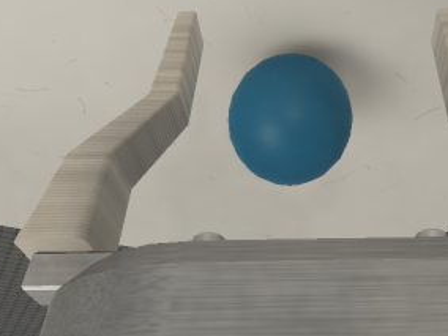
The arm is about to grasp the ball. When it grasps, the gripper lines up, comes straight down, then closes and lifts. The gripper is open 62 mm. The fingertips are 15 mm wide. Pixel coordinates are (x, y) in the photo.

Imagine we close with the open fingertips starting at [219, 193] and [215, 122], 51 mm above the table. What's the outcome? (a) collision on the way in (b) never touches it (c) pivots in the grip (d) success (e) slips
b
